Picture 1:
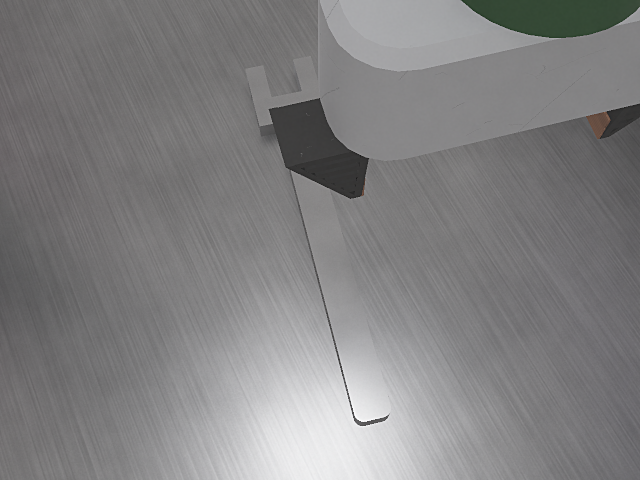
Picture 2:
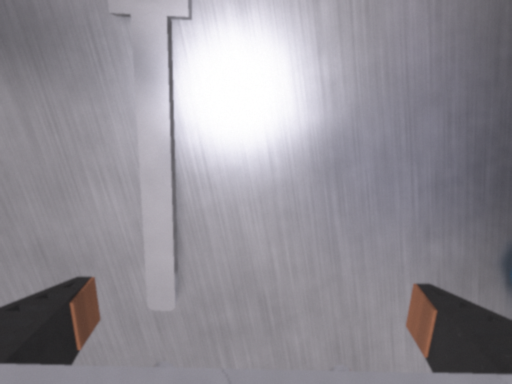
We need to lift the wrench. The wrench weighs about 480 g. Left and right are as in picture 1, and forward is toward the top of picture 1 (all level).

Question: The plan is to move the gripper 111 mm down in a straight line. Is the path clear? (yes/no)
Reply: no
